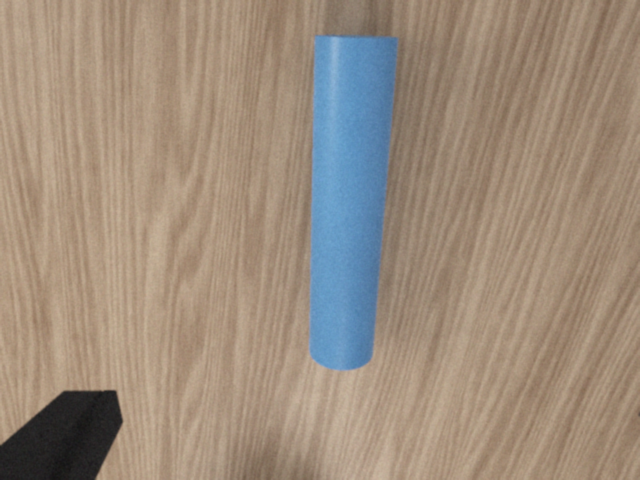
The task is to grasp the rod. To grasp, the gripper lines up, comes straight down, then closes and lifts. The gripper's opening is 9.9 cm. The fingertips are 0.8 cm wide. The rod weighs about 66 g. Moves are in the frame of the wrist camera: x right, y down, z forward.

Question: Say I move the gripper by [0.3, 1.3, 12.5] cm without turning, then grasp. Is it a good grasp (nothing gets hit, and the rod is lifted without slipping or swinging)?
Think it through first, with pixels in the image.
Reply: Open fingertips: [239, 341] and [466, 338]
Their height above the table: 0.9 cm
Way in: clear.
The fingers overlap it by 1.9 cm from their tips.
Width at the pads: 2.6 cm
Once gripped, the pads press on it head-on.
Weight: about 66 g
Center of mass: [347, 213], 6.1 cm horizontally from the middle of where it's gripped
The pads can hold that.
Answer: Yes.

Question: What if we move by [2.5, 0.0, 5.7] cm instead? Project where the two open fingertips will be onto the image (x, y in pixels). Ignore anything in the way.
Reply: [275, 343] and [602, 338]

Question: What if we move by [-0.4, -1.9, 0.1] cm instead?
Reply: [99, 303] and [615, 295]

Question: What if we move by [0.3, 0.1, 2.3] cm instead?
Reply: [170, 375] and [591, 369]
